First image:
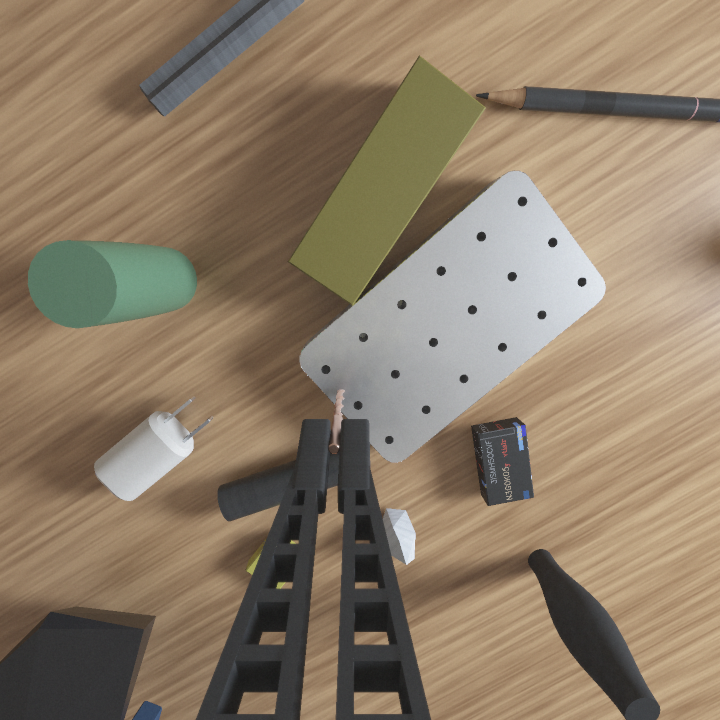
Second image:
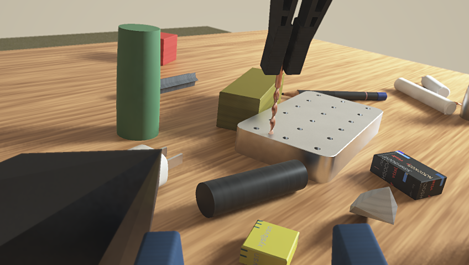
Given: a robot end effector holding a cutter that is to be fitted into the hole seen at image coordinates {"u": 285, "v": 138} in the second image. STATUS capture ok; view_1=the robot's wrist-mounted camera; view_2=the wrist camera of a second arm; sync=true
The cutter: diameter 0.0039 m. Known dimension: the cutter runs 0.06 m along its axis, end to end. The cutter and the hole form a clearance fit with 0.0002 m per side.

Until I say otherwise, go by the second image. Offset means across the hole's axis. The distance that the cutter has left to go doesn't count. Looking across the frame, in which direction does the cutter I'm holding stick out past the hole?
To the left.

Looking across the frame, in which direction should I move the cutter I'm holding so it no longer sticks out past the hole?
To the right.

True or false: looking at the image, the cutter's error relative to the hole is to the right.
False

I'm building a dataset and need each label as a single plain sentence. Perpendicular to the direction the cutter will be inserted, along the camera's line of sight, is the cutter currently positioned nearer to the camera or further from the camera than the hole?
It is positioned further from the camera.

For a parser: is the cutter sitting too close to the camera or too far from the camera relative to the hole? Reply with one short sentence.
It is too far from the camera.

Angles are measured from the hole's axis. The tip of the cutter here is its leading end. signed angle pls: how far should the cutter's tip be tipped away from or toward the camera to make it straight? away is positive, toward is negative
-4°

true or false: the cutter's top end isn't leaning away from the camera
true

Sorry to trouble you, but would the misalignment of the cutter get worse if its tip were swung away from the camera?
Yes
